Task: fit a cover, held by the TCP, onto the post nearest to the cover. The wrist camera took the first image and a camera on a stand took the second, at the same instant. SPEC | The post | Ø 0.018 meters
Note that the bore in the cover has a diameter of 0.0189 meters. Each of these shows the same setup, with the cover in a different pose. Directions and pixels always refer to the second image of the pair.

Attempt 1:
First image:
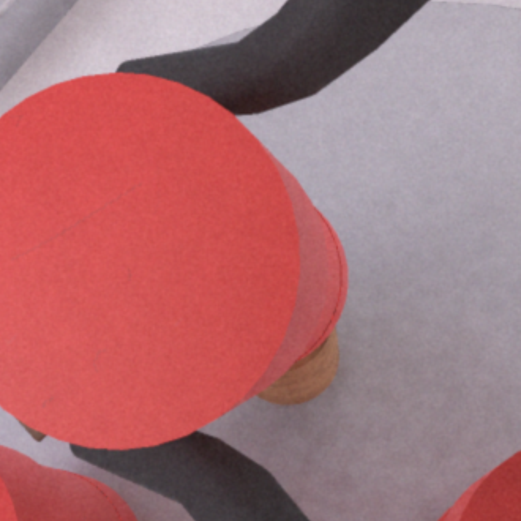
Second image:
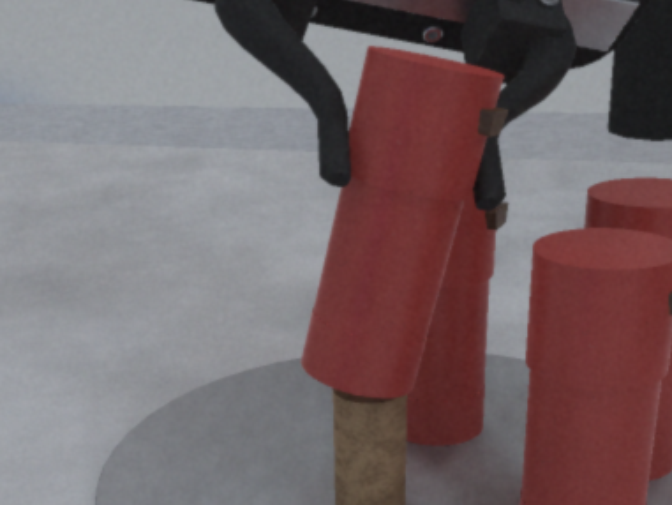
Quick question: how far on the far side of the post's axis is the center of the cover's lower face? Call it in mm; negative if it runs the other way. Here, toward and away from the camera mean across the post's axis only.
-3.8

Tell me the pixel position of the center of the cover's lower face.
[356, 374]

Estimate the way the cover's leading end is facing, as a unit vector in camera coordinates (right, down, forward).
[-0.19, 0.89, 0.41]

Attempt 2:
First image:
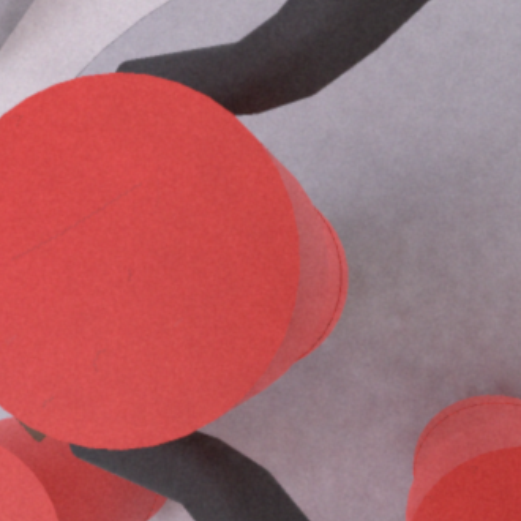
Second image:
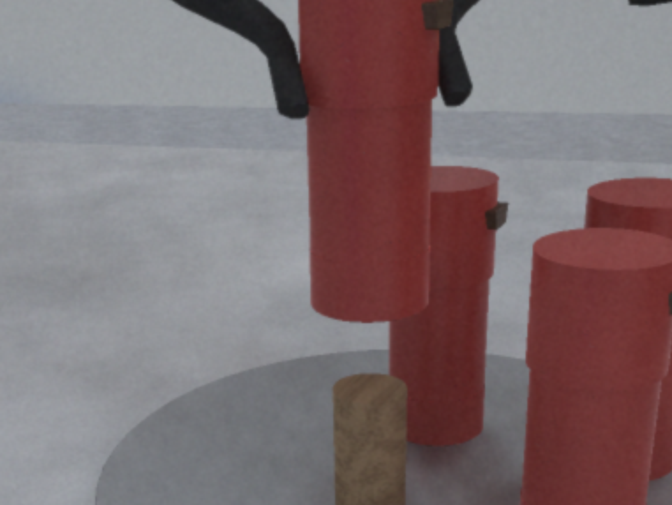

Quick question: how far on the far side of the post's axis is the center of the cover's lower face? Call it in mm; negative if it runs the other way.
0.0

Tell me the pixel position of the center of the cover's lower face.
[369, 302]

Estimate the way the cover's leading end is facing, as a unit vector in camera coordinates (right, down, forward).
[0.06, 0.90, 0.43]

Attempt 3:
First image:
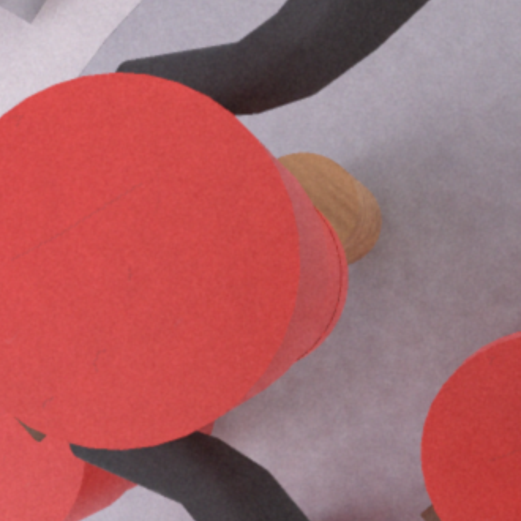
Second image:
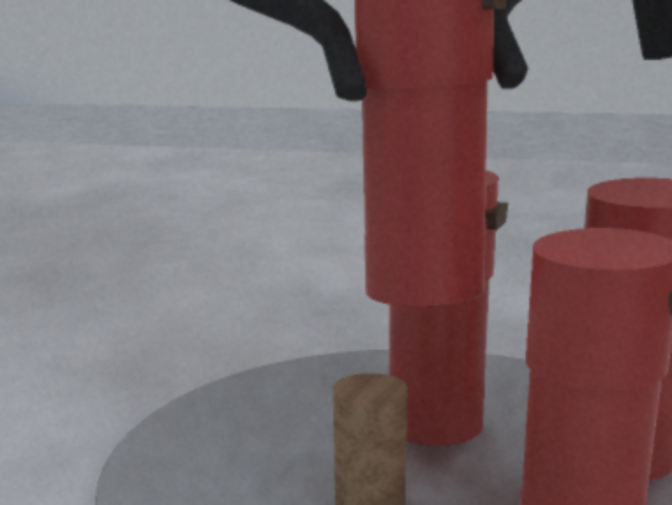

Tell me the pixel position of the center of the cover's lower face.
[424, 291]

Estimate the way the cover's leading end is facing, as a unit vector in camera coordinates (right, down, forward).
[0.07, 0.93, 0.36]
